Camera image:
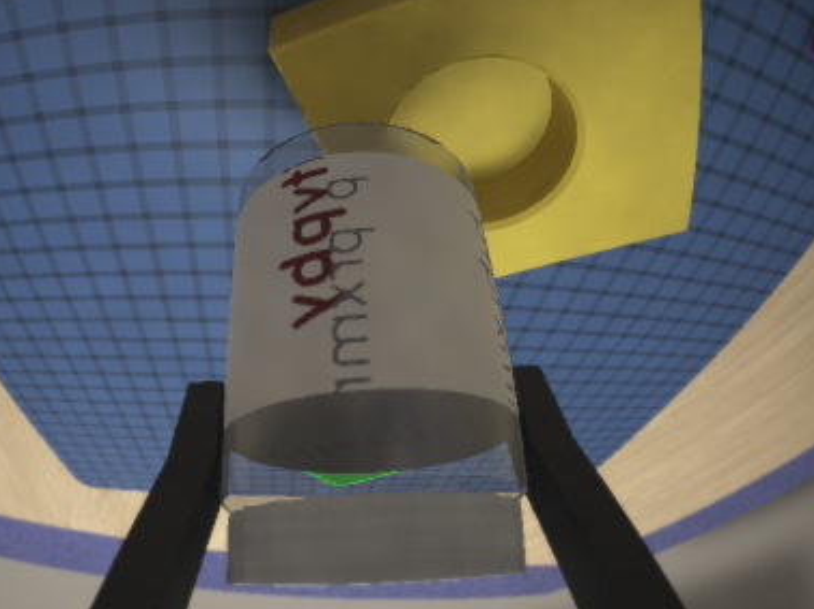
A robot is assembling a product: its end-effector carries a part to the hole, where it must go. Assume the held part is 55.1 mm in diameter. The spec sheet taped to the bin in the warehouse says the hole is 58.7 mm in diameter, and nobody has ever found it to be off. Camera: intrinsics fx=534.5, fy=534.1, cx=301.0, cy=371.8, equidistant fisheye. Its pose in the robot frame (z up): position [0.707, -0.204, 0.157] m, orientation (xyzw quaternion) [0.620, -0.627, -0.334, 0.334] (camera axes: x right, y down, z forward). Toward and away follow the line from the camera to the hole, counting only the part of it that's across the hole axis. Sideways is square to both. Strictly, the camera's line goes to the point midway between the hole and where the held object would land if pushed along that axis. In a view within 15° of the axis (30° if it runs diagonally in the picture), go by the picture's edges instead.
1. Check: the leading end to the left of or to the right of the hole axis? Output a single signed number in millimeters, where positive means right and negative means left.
-36.3
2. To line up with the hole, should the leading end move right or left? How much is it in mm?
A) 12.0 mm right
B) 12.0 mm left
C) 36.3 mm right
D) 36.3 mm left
C
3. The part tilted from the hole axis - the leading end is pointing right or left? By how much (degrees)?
right, 4°
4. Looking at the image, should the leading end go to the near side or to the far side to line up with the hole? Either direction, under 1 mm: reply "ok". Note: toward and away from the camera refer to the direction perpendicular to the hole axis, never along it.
far side
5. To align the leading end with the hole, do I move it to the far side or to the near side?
far side
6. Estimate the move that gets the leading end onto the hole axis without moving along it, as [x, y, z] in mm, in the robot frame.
[-0.8, -39.6, 0.0]
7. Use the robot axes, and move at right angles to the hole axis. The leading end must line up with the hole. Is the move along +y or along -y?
-y
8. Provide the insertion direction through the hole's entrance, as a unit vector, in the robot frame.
[0.00, 0.00, -1.00]
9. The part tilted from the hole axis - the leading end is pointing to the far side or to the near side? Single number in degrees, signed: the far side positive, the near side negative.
-10
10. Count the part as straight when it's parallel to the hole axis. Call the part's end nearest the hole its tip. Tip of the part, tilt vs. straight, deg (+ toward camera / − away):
10°
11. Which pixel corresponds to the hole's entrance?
(485, 152)
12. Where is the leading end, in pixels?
(356, 204)
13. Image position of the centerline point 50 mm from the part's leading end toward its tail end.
(370, 406)
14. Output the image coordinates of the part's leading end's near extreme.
(316, 129)
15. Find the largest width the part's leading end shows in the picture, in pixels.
216 px
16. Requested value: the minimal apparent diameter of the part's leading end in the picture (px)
141 px
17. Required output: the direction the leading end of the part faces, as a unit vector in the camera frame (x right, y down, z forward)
[0.00, -0.92, 0.39]
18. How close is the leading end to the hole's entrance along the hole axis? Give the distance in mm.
27.8 mm
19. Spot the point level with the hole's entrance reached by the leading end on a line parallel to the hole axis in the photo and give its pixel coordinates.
(348, 143)
